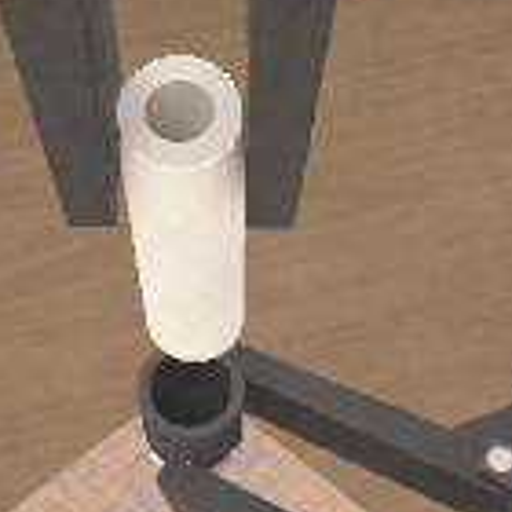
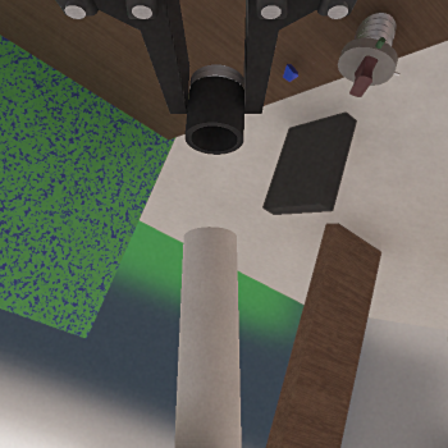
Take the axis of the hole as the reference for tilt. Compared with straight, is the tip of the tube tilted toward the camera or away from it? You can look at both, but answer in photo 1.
The tip is tilted 3° away from the camera.

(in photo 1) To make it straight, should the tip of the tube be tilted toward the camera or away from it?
The tip should be tilted 3° toward the camera.

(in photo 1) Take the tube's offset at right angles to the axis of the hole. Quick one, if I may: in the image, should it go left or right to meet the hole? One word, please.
left

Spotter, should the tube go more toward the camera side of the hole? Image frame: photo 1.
No

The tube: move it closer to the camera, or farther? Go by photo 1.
Farther
